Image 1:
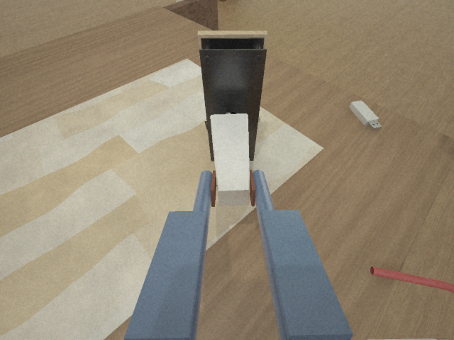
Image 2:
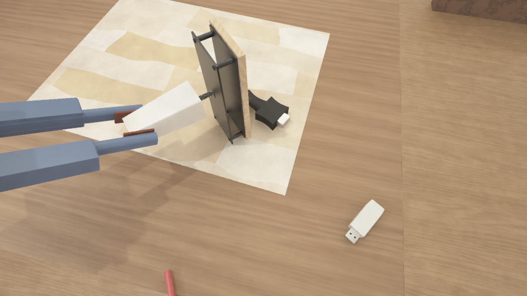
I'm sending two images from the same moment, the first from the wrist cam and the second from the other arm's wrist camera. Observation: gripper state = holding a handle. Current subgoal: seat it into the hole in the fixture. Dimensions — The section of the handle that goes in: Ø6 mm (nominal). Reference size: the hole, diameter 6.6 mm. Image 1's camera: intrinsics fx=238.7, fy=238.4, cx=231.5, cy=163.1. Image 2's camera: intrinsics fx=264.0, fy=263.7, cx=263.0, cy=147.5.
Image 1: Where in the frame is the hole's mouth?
(232, 114)
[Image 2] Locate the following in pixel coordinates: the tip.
(212, 92)
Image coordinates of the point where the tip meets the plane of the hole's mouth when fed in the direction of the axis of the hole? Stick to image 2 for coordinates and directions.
(212, 92)
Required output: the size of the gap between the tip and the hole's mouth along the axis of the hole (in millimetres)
0.2 mm
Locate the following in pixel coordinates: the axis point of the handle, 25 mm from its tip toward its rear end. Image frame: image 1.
(229, 133)
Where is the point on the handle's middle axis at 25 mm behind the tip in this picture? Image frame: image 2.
(191, 102)
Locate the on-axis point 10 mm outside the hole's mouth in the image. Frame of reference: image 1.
(233, 121)
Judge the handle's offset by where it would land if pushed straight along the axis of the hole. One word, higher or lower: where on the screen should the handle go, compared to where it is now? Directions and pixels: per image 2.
lower
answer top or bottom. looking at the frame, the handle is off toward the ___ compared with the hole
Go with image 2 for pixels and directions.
top
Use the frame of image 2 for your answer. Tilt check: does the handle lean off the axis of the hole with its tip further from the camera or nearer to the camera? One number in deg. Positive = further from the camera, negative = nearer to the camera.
1.3
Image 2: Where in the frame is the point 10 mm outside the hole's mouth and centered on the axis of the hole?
(205, 99)
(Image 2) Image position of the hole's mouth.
(214, 95)
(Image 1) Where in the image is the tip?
(228, 114)
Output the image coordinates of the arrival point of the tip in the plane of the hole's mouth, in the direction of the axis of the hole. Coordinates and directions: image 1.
(228, 114)
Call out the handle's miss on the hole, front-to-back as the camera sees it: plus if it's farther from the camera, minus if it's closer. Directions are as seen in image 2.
+2.5 mm
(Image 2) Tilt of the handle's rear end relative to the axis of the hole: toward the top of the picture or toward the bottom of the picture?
down
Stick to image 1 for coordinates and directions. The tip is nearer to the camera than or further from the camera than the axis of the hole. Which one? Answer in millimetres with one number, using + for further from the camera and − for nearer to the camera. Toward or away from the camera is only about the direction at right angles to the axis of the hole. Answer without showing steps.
-0.3
